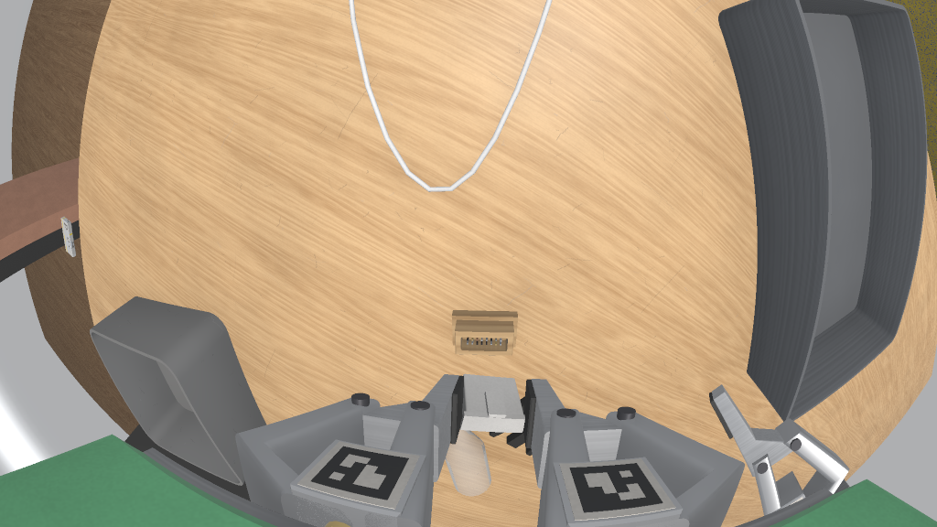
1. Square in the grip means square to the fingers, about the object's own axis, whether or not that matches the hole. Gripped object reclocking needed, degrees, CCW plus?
+11°
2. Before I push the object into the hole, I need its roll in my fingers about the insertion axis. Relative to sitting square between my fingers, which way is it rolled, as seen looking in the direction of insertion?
Clockwise
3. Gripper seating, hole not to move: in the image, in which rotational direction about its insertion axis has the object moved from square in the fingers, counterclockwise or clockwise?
Clockwise
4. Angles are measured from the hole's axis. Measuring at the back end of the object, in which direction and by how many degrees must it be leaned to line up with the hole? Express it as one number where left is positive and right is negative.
+7°
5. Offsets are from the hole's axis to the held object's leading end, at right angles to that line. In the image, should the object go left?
Yes
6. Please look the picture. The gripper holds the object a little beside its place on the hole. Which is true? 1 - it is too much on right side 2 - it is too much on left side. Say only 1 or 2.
1
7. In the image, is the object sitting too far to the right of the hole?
Yes
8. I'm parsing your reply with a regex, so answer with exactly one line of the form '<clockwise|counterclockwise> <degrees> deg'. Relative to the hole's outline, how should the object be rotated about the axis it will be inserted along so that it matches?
counterclockwise 11 deg
